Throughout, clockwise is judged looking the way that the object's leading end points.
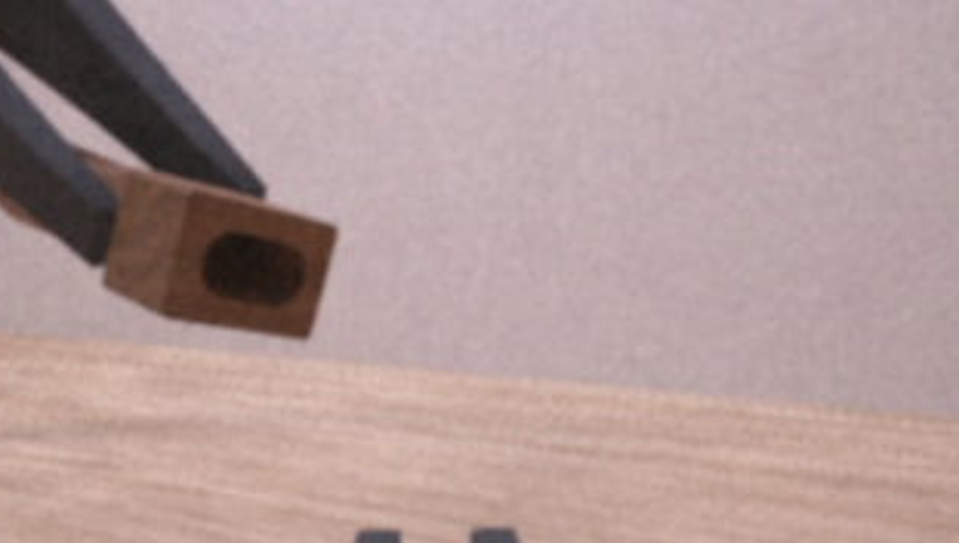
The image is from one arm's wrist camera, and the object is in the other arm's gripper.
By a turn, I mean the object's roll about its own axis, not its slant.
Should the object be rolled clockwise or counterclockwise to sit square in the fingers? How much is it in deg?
Clockwise, 19 degrees

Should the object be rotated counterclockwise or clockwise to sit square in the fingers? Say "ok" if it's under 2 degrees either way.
Clockwise
